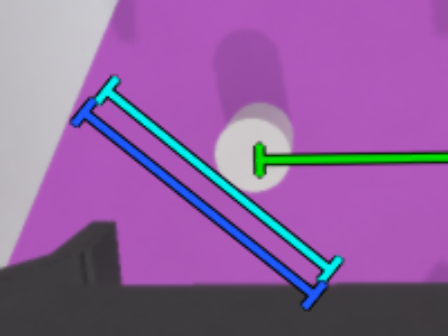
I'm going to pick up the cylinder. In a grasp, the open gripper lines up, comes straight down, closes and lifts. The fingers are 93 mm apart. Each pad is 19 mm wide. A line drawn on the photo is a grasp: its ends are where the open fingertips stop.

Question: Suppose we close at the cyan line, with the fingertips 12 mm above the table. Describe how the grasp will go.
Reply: A finger catches its edge, and pushes it aside.
